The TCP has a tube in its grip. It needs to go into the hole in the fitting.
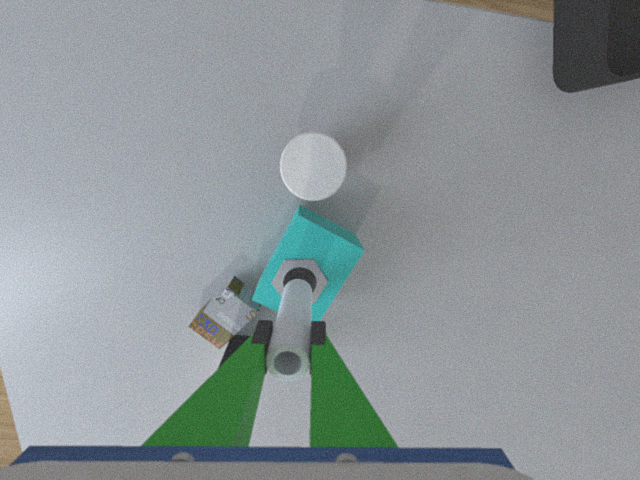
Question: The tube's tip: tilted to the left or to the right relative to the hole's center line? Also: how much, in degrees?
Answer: right, 2°
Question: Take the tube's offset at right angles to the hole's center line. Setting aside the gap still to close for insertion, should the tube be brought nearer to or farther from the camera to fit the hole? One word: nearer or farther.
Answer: nearer
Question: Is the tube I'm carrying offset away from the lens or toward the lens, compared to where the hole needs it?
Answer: It's offset away from the lens.
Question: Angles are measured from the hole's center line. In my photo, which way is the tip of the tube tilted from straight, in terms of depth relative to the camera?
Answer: Away from the camera
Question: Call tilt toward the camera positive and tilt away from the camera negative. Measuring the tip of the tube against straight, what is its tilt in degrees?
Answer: -3°
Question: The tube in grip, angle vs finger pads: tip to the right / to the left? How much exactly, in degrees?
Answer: 0°
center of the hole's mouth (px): (300, 282)
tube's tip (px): (297, 292)
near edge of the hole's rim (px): (301, 267)
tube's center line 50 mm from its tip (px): (290, 343)
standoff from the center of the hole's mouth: 0.38 cm
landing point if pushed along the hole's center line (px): (298, 289)
